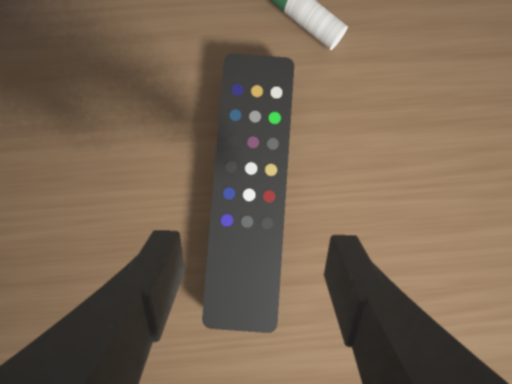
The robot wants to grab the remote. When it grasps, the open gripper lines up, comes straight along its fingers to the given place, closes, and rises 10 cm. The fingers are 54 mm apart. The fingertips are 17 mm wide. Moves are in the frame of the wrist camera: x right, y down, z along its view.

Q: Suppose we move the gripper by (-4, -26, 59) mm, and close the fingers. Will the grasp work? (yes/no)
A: yes

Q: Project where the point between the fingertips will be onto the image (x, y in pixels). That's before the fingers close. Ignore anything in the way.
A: (248, 188)

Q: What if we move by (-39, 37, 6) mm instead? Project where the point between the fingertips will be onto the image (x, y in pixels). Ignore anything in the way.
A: (157, 343)

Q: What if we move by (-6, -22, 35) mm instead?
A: (242, 195)
